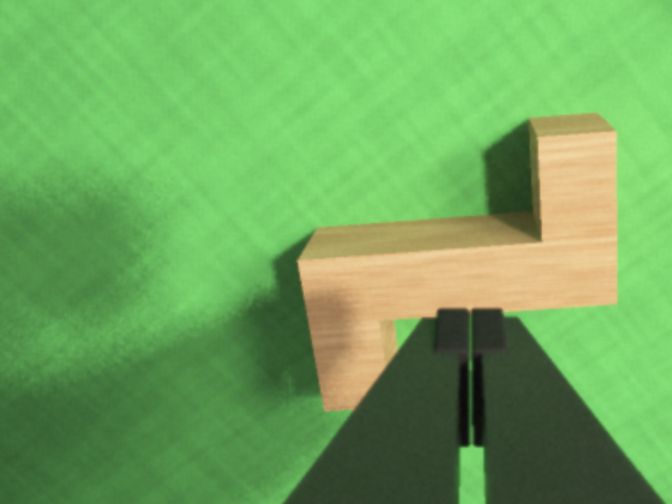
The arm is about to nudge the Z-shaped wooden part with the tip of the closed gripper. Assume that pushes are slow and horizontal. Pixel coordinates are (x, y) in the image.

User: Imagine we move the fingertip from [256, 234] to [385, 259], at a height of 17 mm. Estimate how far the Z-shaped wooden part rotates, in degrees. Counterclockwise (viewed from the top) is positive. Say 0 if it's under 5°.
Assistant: 0
